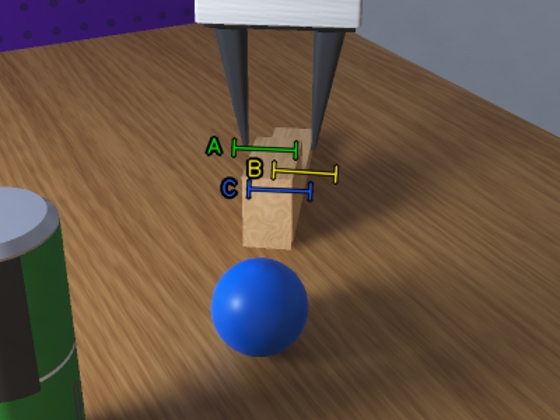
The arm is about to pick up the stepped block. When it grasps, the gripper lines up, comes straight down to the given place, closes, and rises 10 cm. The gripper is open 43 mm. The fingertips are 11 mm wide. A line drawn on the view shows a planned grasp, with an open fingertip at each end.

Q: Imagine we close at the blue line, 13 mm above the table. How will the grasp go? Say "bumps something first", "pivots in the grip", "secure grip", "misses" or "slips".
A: secure grip
